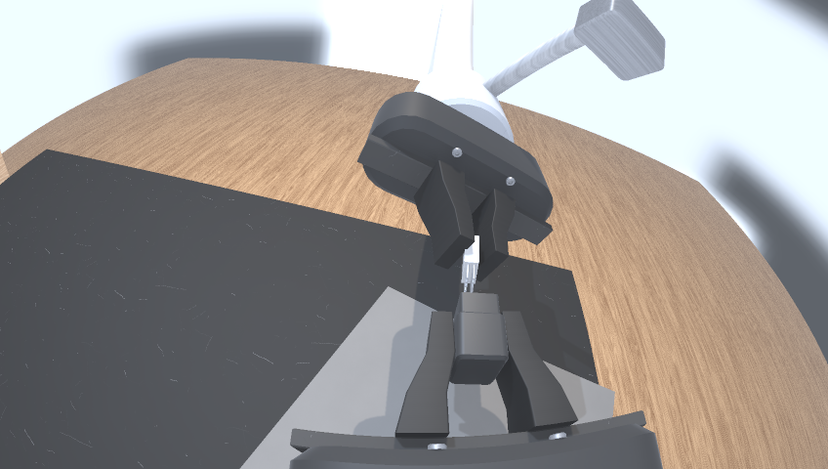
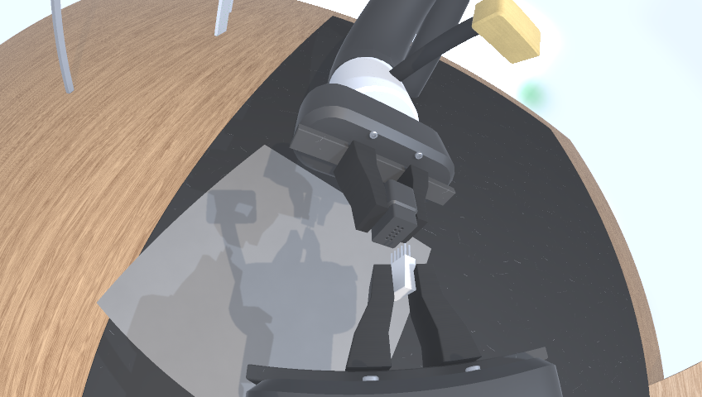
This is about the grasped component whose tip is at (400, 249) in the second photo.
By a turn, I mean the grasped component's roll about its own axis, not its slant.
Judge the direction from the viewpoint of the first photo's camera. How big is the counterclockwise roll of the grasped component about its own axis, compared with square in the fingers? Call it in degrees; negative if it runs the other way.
29

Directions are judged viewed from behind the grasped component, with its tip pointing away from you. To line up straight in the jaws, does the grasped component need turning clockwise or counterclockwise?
counterclockwise
